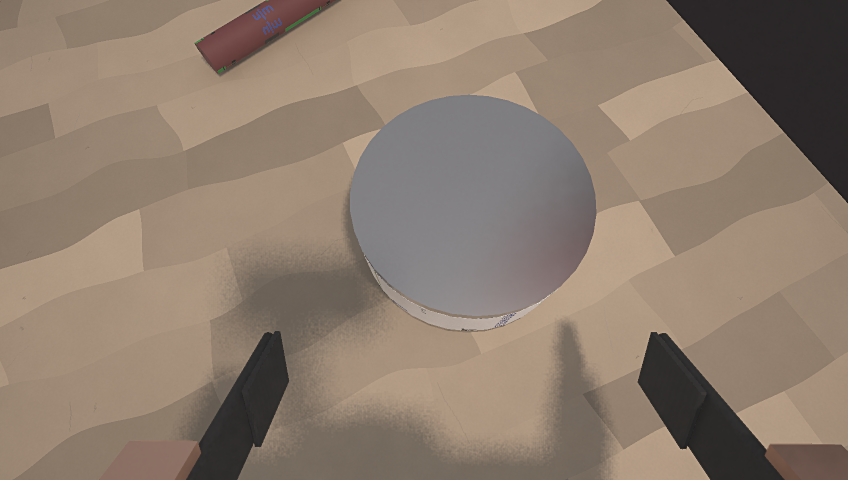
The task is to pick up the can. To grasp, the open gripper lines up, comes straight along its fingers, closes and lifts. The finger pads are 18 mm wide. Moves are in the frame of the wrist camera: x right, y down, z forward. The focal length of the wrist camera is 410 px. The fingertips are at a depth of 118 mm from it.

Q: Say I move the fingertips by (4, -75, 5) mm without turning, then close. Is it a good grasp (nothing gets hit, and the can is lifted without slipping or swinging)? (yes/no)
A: no

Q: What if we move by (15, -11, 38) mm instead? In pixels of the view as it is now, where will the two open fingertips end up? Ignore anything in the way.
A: (359, 299) and (630, 299)

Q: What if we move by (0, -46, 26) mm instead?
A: (310, 204) and (603, 204)

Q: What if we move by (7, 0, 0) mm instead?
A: (311, 356) and (669, 357)
